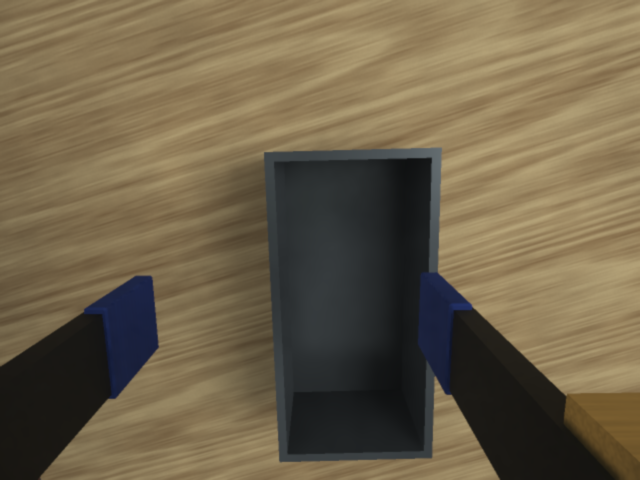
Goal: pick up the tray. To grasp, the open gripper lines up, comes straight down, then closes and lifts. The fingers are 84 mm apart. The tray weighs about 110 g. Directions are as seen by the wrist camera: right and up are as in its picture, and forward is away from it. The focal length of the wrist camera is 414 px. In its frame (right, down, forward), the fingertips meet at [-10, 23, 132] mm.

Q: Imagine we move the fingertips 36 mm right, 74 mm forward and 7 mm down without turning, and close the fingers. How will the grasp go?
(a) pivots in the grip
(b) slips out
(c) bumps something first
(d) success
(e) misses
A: c

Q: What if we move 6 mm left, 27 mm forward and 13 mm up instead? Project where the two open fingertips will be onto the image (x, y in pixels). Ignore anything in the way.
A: [169, 265] and [387, 262]

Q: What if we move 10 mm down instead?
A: [156, 343] and [419, 340]

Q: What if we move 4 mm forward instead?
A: [161, 310] and [415, 307]

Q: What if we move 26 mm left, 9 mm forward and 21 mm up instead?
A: [89, 244] and [335, 242]

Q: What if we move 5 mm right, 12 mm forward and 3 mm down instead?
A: [184, 315] and [426, 312]

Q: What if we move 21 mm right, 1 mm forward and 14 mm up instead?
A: [222, 268] and [482, 265]

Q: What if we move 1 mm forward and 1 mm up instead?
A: [157, 308] and [418, 305]

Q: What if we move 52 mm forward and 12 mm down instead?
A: [202, 318] and [391, 315]
